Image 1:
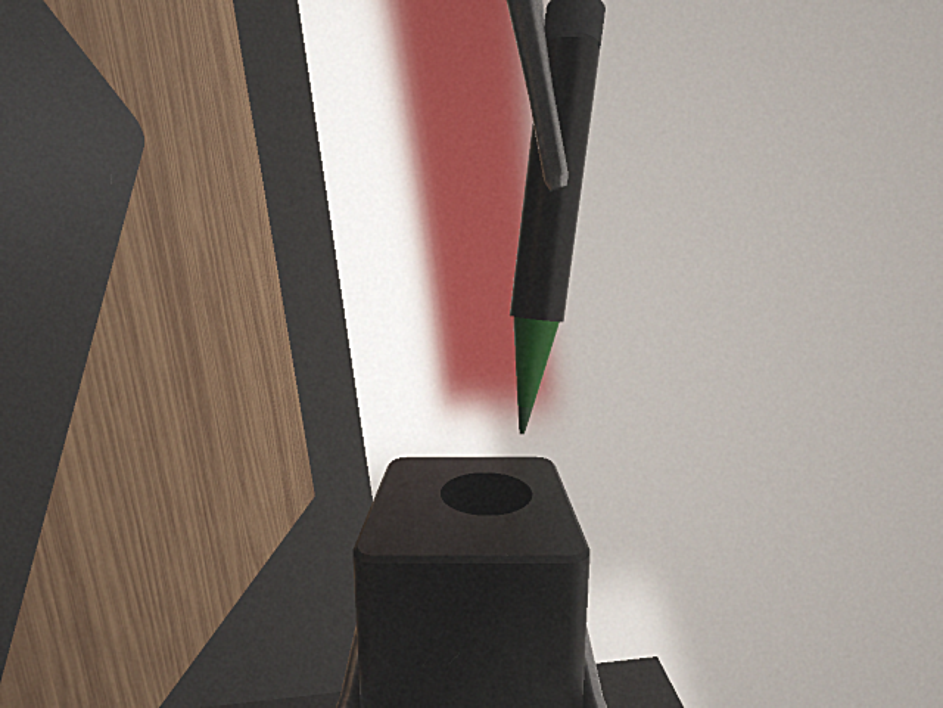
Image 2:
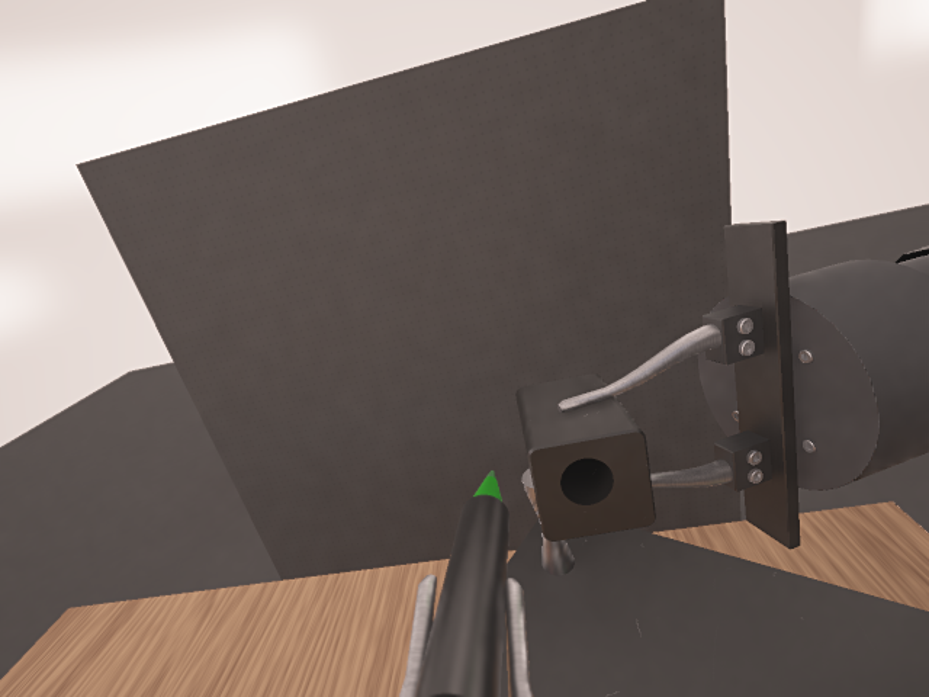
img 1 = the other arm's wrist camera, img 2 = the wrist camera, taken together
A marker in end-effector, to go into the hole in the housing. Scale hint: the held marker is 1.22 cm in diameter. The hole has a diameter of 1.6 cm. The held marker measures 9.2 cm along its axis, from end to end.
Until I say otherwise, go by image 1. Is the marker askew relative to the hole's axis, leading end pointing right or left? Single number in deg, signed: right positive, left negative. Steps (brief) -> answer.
Leading end at (521, 433)
50 mm back along its center line: (550, 211)
If it were straight, that would be at (526, 207)
The difference has a component of 24.6 px right
At about 4.71 px/mm, that's 24.6 / 4.71 = 5.2 mm
Its tail end leans asin(5.2 / 50) = 6° that way, so its leading end points left
So: -6

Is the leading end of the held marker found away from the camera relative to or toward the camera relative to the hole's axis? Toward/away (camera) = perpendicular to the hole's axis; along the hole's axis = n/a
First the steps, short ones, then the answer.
Image 1: leading end at (521, 433), hole at (486, 492)
Image 2: leading end at (492, 472), hole at (587, 482)
Let g be the gap along the axis, d the offset away from image 1's camera, and s the offset to the right in image 1
s ≈ 6.9 mm
In image 1 it looks 13.0 mm out along the axis: 0.89 g + 0.45 d - 0.02 s = 13.0
In image 2 it looks -25.3 mm across the axis (right is positive): -0.96 d + 0.27 s = -25.3
Solving: g = 0.5 mm, d = 28.3 mm
So: Away

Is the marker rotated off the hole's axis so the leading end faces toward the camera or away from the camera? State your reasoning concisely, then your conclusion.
If it were straight, the marker would be seen about 70° from end-on
It's seen about 74° from end-on
Its tail end leans 74 - 70 = 4° away from the camera, so its leading end points toward the camera
So: Toward

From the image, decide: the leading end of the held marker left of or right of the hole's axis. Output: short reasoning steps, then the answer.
Leading end at (521, 433), hole at (486, 492)
Gap along the axis ≈ 0.5 mm
Pushed straight in, it lands at (521, 436)
Its miss has a component of 34.1 px right
Scale that way ≈ 4.97 px/mm
Offset = 34.1 / 4.97 = 6.9 mm
So: Right

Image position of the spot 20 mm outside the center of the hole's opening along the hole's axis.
(486, 380)

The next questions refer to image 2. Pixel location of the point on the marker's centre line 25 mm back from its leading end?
(485, 514)

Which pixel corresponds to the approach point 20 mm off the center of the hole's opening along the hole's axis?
(603, 522)

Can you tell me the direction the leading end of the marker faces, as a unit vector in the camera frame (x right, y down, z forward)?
[0.12, -0.17, 0.98]

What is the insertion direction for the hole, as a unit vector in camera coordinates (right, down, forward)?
[0.03, -0.26, 0.97]

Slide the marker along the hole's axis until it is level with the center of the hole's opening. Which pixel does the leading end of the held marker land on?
(492, 471)
